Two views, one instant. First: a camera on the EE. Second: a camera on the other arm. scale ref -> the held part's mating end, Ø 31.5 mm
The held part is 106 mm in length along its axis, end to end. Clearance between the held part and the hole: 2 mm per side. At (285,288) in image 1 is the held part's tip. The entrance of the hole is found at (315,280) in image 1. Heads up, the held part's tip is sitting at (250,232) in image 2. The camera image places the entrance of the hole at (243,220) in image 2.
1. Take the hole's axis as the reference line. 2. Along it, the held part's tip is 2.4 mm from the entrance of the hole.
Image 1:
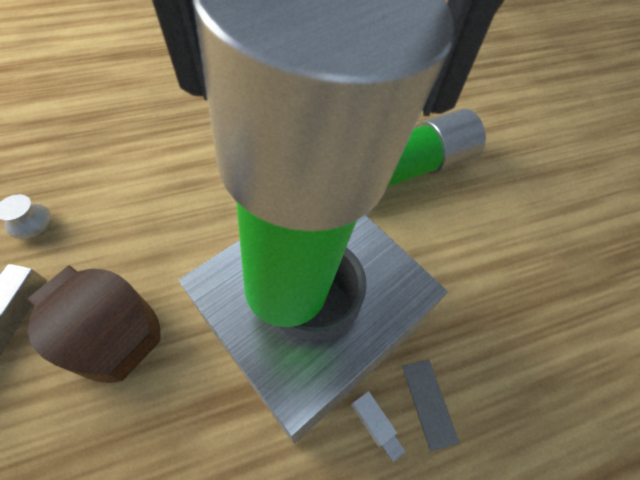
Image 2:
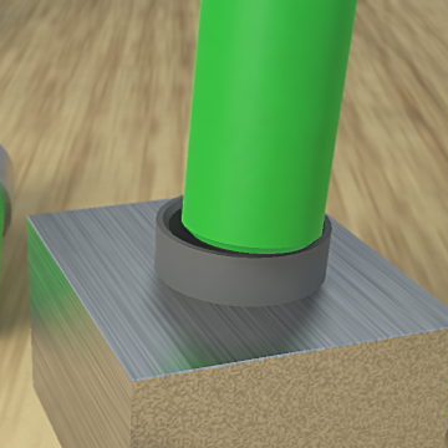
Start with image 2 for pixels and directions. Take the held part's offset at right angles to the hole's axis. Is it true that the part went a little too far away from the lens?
No
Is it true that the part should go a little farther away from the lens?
Yes
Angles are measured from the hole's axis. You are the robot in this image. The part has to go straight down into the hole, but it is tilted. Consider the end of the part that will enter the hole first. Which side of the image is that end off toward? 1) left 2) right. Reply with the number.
1
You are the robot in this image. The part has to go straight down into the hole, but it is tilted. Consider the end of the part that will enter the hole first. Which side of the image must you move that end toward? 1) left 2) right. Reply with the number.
2
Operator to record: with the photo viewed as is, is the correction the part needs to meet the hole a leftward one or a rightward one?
Leftward
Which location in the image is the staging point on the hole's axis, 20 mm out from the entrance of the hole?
(250,138)
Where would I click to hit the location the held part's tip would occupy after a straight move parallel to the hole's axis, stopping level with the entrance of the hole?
(249,242)
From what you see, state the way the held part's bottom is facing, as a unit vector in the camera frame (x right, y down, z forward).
[-0.05, 0.89, 0.45]
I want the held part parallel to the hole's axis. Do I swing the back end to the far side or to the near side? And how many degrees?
near side, 5°
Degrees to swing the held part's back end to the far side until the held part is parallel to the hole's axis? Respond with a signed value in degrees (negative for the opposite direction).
-5
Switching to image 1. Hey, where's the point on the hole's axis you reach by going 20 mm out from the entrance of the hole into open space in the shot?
(316,256)
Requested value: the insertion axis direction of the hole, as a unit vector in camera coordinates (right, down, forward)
[-0.05, 0.52, 0.85]
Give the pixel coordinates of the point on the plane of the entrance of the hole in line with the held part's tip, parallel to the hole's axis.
(286,291)
